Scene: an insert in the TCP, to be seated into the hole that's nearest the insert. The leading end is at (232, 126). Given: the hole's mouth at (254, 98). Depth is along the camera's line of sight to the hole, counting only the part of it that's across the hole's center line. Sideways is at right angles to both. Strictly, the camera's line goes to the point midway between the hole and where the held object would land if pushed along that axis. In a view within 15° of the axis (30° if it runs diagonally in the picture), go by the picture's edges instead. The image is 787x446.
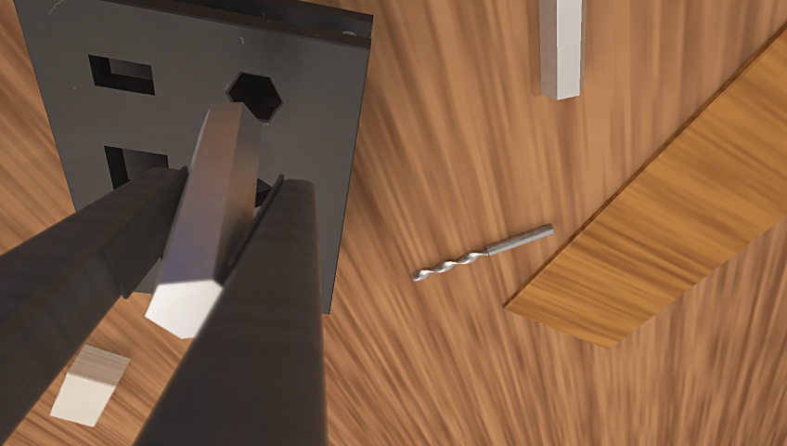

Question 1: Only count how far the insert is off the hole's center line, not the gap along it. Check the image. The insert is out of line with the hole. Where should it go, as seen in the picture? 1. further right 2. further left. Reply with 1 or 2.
1
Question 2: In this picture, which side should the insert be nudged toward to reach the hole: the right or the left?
It should be nudged toward the right.
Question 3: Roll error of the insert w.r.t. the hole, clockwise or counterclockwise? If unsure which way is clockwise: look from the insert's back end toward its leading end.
Counterclockwise
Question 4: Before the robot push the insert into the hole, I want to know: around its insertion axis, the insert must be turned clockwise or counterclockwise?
Clockwise
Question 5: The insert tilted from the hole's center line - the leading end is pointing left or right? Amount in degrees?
Left, 9°
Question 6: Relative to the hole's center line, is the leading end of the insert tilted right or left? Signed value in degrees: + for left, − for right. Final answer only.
9
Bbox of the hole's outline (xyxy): [229, 74, 280, 120]
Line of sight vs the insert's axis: 29°
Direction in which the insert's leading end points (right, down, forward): [-0.17, -0.64, 0.75]
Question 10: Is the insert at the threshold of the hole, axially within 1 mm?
No
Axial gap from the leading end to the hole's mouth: 15.0 mm
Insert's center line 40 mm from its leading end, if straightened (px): (150, 261)
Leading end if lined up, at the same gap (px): (237, 127)
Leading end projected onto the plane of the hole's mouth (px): (249, 96)
